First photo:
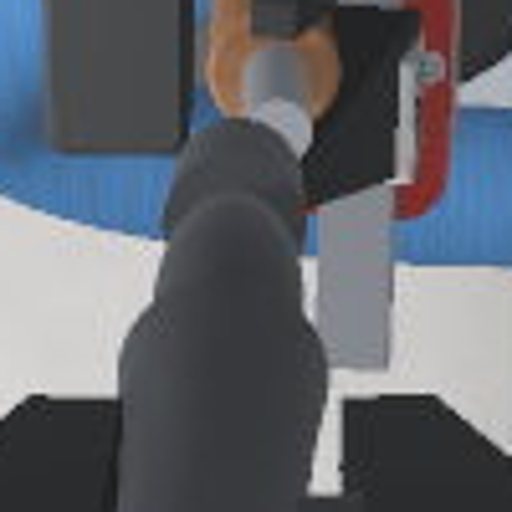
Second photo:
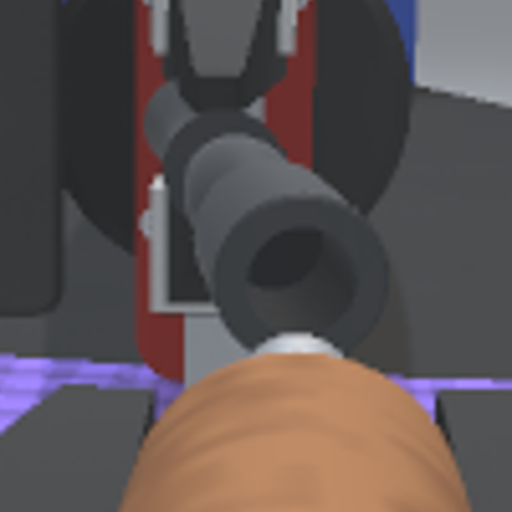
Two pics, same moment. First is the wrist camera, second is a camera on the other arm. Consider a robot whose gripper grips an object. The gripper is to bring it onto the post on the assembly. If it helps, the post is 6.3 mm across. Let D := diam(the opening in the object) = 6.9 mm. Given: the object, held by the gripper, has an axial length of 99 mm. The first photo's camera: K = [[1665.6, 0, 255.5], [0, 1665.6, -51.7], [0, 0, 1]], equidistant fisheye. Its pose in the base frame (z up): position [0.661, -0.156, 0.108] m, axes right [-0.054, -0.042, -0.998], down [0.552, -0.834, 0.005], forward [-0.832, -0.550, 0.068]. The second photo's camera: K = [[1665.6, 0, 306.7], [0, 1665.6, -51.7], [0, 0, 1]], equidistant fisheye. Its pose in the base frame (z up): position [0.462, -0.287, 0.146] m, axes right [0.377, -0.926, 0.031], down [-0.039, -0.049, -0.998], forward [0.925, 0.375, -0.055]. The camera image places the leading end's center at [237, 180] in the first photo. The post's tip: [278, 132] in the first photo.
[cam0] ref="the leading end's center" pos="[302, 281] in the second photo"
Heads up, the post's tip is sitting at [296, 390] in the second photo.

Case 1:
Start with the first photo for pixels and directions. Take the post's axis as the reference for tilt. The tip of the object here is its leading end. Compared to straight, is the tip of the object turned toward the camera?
No

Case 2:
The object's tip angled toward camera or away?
away

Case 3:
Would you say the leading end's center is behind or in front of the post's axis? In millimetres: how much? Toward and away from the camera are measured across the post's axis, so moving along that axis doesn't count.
0.2 mm behind

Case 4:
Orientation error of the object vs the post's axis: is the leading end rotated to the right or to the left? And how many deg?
0 deg

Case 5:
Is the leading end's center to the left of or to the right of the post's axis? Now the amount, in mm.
3.8 mm left
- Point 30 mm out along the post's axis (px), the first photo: [286, 250]
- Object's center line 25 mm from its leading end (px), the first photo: [232, 249]
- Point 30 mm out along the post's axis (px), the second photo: [297, 289]
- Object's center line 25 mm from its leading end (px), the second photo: [258, 219]
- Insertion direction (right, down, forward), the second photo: [0.00, -0.02, -1.00]
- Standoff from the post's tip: 12.7 mm
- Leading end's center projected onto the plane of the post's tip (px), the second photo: [302, 323]
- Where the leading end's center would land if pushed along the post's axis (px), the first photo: [238, 135]
